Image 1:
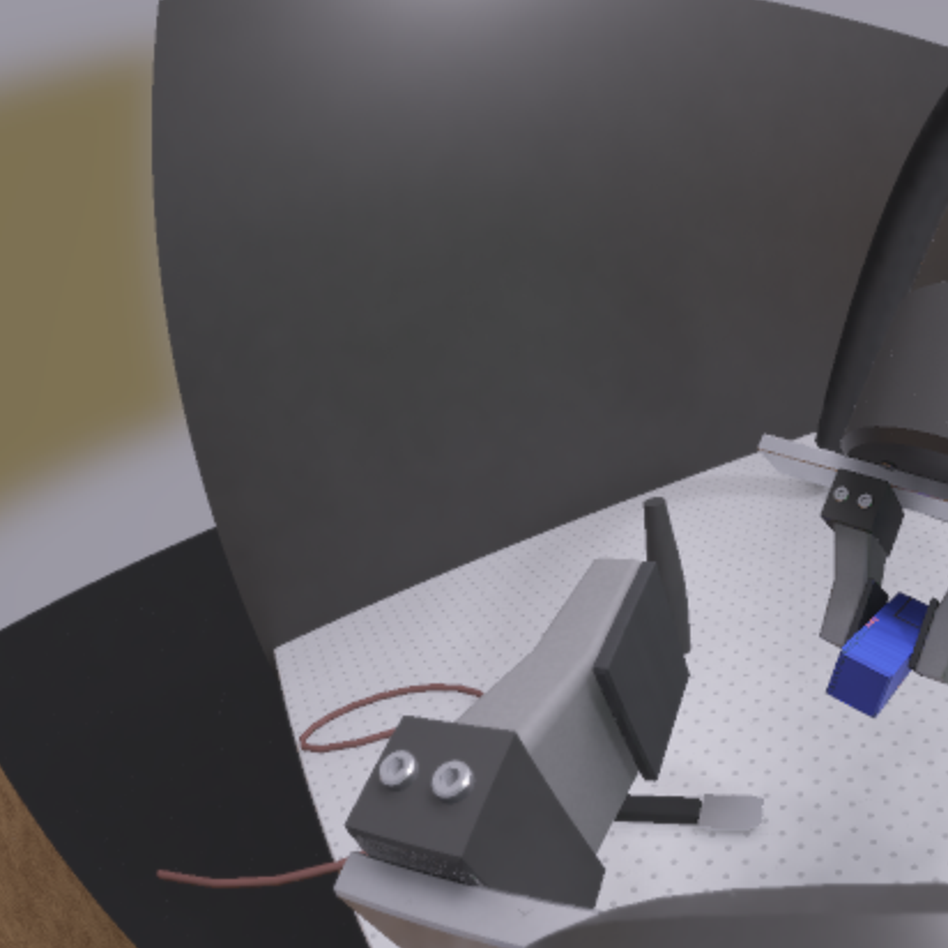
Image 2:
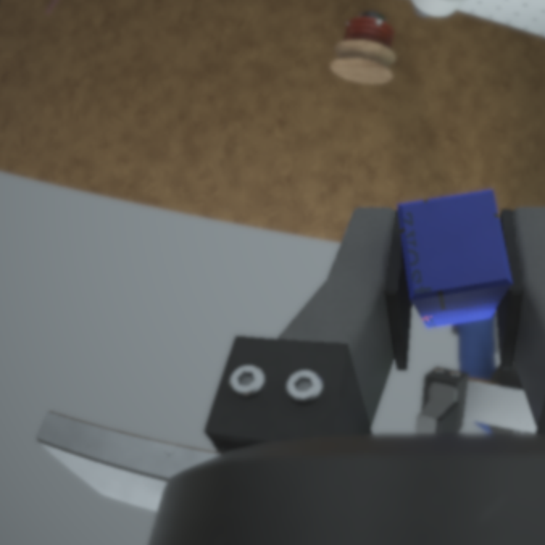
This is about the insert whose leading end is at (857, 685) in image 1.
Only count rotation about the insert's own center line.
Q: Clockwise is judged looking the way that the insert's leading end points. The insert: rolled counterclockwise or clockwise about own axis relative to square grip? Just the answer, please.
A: counterclockwise

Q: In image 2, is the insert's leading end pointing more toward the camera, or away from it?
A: away

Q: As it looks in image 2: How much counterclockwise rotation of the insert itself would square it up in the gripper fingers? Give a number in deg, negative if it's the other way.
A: -9

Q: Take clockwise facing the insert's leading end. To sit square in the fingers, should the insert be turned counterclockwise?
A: yes
